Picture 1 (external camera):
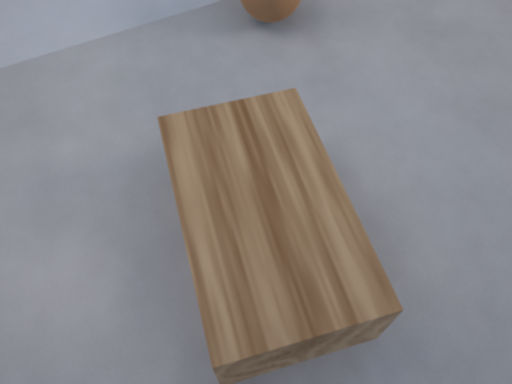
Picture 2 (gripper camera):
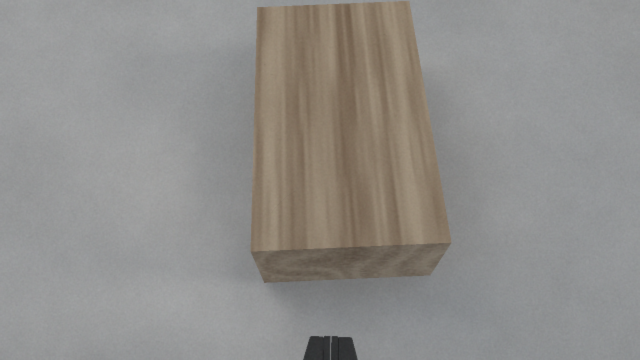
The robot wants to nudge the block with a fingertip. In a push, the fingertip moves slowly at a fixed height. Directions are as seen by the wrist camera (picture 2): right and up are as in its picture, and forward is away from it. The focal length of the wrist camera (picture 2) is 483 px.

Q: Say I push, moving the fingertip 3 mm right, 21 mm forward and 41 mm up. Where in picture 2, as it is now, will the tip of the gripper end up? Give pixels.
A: [336, 210]

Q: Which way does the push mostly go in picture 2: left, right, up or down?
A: up

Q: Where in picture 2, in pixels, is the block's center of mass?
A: [339, 135]

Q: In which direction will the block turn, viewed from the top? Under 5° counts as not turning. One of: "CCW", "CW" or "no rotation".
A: no rotation

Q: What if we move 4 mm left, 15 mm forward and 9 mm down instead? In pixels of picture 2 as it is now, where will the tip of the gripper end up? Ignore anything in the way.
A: [318, 352]

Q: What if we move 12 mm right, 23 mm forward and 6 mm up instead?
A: [361, 304]
